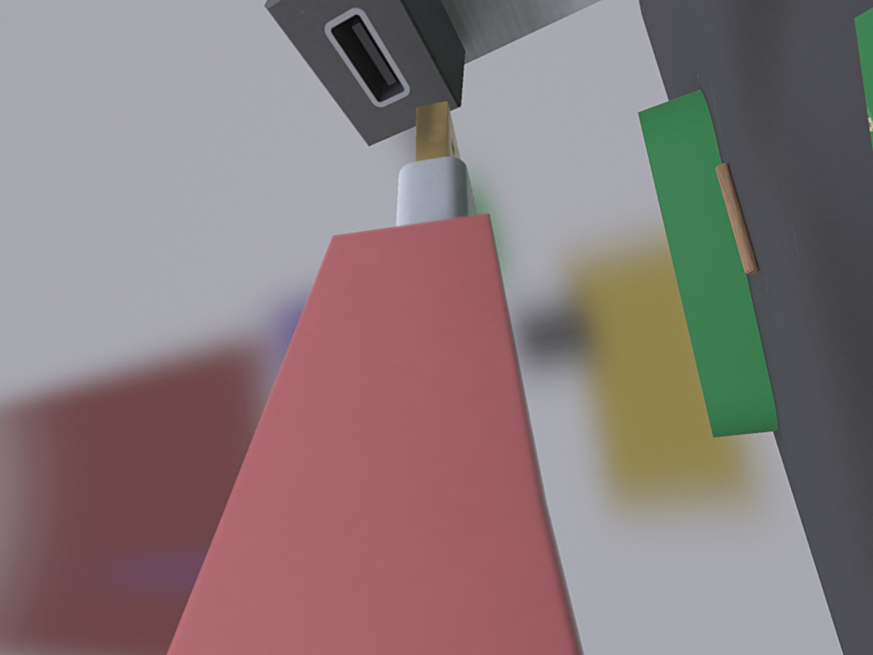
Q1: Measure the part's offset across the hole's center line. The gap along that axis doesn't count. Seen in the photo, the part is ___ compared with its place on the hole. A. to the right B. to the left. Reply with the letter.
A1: A
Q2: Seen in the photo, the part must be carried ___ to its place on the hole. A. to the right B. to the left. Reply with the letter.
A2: B
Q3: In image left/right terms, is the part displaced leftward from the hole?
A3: No
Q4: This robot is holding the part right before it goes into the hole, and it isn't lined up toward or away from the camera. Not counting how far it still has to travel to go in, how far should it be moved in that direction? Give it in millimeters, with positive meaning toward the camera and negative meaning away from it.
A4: +4 mm
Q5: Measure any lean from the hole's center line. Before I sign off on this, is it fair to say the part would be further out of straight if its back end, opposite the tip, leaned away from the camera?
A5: Yes
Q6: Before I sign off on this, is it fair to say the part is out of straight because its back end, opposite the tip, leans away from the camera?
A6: Yes
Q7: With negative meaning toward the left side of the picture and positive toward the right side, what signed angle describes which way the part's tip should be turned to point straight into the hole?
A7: +5°
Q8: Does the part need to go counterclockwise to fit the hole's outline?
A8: Yes
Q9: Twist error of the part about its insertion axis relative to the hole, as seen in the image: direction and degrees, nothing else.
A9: clockwise 16°
